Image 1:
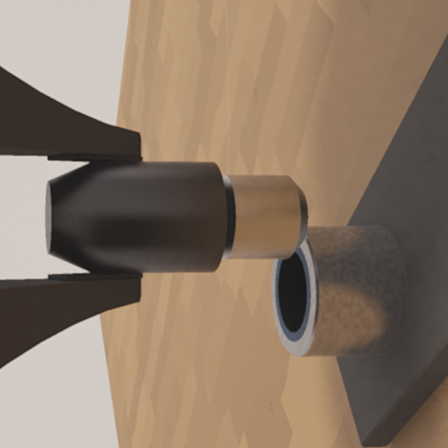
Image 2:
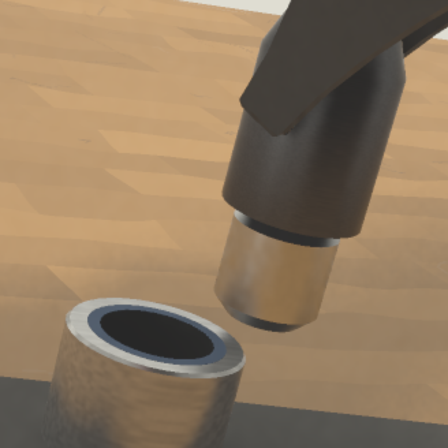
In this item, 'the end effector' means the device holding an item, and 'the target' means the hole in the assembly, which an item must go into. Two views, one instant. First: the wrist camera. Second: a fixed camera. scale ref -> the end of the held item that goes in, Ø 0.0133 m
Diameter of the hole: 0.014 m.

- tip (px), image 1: (297, 217)
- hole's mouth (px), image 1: (292, 291)
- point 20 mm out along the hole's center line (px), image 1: (175, 292)
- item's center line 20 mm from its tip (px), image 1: (173, 217)
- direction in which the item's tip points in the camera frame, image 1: [0.99, 0.00, 0.11]
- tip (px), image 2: (261, 316)
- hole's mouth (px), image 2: (157, 334)
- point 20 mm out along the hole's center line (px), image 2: (196, 175)
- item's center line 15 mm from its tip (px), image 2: (293, 202)
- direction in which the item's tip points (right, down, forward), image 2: [-0.24, 0.89, 0.39]
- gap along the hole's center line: 2 mm
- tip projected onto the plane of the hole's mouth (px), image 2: (257, 332)
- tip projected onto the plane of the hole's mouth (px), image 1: (310, 217)

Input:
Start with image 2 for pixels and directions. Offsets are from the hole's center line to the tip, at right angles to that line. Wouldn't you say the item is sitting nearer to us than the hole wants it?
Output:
No

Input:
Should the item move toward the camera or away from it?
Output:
toward

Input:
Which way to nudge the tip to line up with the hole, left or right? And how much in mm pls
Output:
12 mm left

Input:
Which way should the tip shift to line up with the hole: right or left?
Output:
left
